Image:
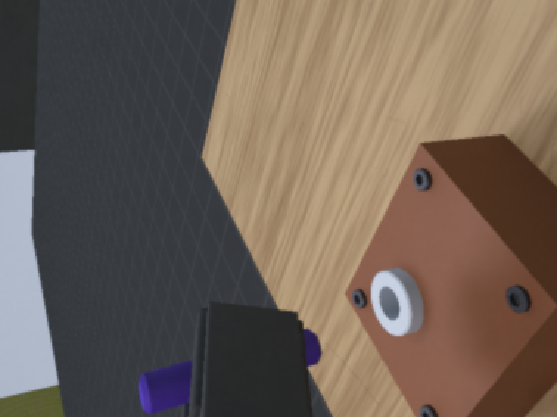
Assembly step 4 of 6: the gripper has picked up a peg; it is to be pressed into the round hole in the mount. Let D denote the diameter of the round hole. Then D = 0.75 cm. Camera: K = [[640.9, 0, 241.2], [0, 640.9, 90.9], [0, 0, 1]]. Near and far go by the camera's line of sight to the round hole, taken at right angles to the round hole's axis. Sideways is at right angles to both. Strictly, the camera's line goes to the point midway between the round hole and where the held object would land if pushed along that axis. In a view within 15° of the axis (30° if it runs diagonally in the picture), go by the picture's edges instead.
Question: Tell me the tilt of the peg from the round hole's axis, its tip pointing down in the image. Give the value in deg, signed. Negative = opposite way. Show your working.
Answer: Tip at (315, 345)
30 mm back along its center line: (172, 386)
If it were straight, that would be at (175, 380)
The difference has a component of 5.0 px down in the image
At about 5.85 px/mm, that's 5.0 / 5.85 = 0.9 mm
Its back end leans asin(0.9 / 30) = 2° that way, so its tip points up in the image
So: -2

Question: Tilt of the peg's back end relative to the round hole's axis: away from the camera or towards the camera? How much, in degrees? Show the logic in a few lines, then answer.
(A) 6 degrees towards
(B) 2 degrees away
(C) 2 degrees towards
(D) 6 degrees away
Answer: If it were straight, the peg would be seen about 62° from end-on
It's seen about 68° from end-on
Its back end leans 68 - 62 = 6° away from the camera, so its tip points towards the camera
So: D

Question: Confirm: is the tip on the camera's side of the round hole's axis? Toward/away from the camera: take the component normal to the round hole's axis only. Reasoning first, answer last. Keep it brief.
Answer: Tip at (315, 345), round hole at (389, 303)
Gap along the axis ≈ 22.7 mm
Pushed straight in, it lands at (405, 322)
Its miss has a component of 9.8 px towards the camera
Scale that way ≈ 2.6 px/mm
Offset = 9.8 / 2.6 = 3.8 mm
So: Yes
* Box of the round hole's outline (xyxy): [379, 286, 399, 320]
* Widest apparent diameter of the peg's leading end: 27 px
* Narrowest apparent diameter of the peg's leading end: 9 px
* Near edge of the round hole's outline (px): (398, 300)
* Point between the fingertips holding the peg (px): (241, 353)
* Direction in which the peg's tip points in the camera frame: [0.93, -0.12, 0.34]
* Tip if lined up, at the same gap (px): (302, 324)
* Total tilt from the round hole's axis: 6 degrees
